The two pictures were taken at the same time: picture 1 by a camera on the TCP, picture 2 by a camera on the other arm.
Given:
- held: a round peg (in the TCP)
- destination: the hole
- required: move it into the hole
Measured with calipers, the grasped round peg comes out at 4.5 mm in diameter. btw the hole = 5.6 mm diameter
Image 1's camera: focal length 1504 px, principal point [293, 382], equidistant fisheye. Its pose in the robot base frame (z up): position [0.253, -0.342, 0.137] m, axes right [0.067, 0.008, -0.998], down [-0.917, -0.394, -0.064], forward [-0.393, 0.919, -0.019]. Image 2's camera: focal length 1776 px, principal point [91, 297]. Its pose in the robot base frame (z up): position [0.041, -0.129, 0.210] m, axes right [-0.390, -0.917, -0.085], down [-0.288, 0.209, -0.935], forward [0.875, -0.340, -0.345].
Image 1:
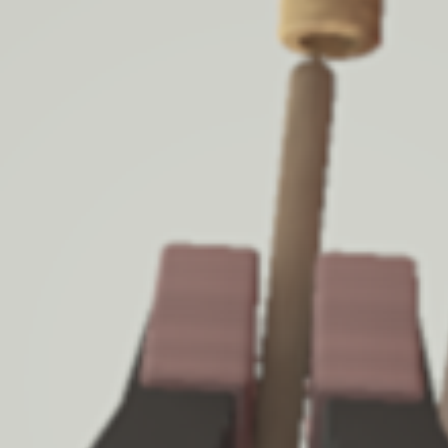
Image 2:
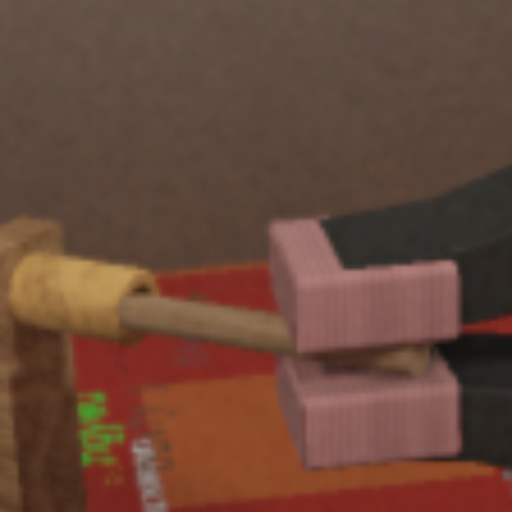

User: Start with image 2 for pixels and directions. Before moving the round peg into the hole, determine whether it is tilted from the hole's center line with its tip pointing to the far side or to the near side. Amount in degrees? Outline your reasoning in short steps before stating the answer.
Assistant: If it were straight, the round peg would be seen about 56° from end-on
It's seen about 54° from end-on
Its back end leans 56 - 54 = 2° to the near side, so its tip points to the far side
Final answer: 2 deg to the far side
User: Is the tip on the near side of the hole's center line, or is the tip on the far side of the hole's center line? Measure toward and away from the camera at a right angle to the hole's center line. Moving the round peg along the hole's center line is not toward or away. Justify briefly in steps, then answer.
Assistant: Image 2: tip at [121, 310], hole at [140, 308]
Image 1: tip at [314, 59], hole at [329, 43]
Let g be the gap along the axis, d the offset away from image 2's camera, and s the offset downward in image 2
s ≈ 0.6 mm
In image 2 it looks -2.2 mm out along the axis: 0.83 g + 0.56 d = -2.2
In image 1 it looks 1.6 mm out along the axis: 0.94 g - 0.31 d + 0.16 s = 1.6
Solving: g = 0.2 mm, d = -4.2 mm
Final answer: near side
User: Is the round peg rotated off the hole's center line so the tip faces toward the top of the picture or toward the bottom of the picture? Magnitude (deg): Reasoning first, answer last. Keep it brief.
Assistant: Tip at [121, 310]
30 mm back along its center line: [337, 343]
If it were straight, that would be at [341, 349]
The difference has a component of 5.6 px toward the top of the picture
At about 9.04 px/mm, that's 5.6 / 9.04 = 0.6 mm
Its back end leans asin(0.6 / 30) = 1° that way, so its tip points toward the bottom of the picture
Final answer: 1 deg down
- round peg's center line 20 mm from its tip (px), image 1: [293, 270]
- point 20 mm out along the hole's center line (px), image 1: [316, 259]
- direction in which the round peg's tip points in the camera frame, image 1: [0.10, -0.99, 0.11]
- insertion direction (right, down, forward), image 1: [0.06, -0.99, 0.13]
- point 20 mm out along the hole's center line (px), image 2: [281, 333]
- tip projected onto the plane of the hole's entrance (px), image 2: [120, 310]
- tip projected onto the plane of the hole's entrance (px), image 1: [314, 58]
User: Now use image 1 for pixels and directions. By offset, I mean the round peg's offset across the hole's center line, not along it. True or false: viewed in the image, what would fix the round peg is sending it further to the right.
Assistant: True
